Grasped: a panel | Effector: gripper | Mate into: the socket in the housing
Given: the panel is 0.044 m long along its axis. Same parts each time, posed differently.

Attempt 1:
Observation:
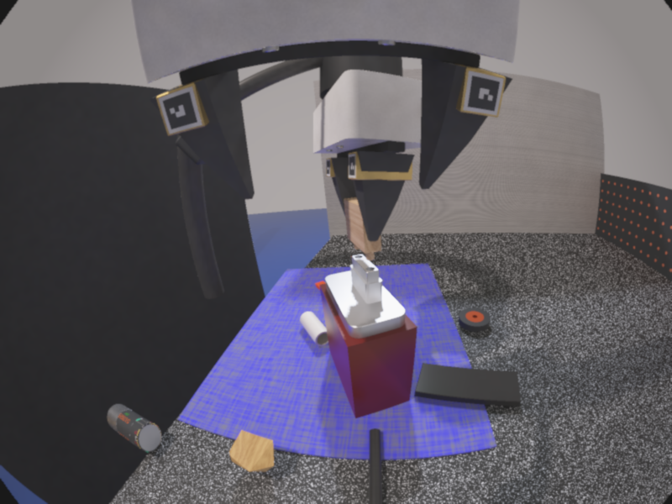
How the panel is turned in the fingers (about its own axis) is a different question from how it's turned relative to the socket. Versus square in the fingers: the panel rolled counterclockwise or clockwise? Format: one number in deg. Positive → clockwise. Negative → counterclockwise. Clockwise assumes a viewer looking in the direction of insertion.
0
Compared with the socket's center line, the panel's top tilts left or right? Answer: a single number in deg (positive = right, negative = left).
0
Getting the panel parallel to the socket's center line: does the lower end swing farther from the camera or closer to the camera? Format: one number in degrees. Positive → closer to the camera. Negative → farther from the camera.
0
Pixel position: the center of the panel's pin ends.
(363, 253)
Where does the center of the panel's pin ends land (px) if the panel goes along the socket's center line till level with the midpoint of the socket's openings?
(364, 262)

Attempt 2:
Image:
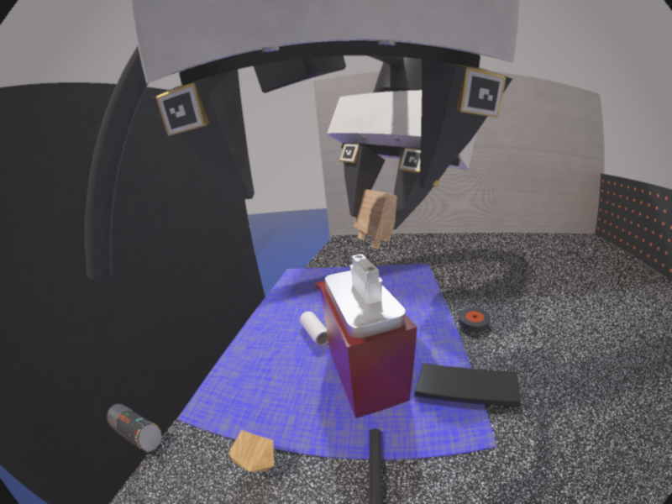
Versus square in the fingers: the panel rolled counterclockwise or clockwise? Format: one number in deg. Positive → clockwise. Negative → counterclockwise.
+27
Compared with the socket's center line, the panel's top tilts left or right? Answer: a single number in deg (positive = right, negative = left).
+18
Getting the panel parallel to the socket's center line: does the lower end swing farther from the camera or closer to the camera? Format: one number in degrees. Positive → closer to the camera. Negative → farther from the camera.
-8
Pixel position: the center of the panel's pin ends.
(367, 243)
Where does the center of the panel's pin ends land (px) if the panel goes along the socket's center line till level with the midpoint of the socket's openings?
(368, 258)

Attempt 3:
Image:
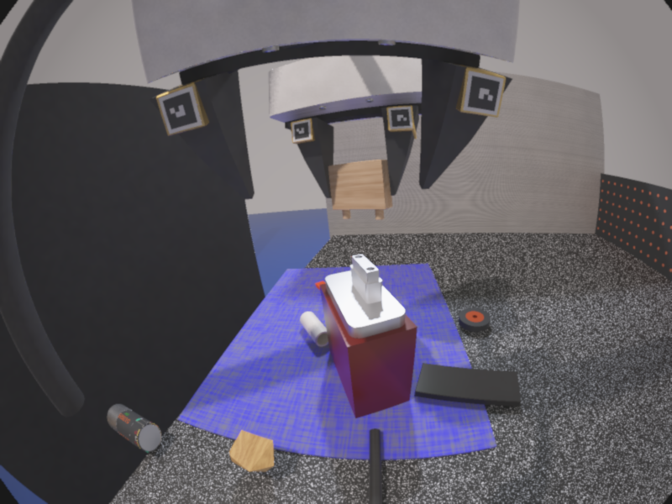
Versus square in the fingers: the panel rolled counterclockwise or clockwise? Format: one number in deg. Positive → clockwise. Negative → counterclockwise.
+16
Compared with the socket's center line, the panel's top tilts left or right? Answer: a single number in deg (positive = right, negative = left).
-1
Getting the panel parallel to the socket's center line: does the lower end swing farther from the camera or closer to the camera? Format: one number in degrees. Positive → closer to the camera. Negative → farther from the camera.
-2
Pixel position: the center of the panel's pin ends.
(362, 219)
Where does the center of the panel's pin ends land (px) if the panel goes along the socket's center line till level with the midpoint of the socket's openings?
(366, 264)

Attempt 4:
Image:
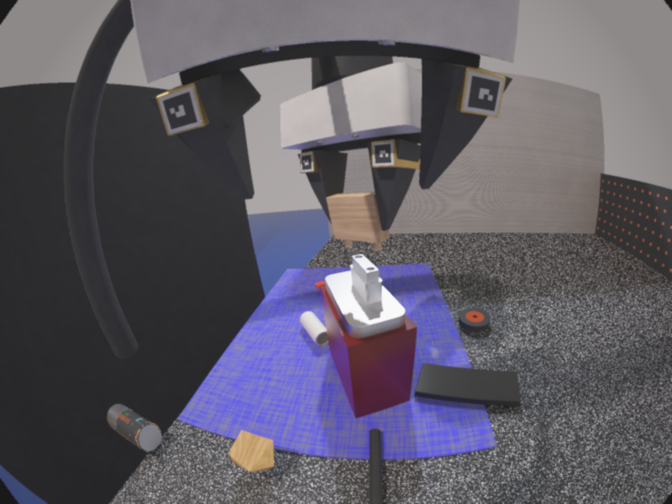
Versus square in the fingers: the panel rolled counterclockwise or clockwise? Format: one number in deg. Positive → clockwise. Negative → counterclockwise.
0
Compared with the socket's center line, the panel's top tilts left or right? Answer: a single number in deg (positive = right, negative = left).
-5
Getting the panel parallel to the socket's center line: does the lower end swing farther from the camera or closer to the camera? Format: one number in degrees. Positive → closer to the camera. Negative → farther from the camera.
+2
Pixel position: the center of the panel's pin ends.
(362, 247)
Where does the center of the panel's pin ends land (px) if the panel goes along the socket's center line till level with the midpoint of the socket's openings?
(364, 264)
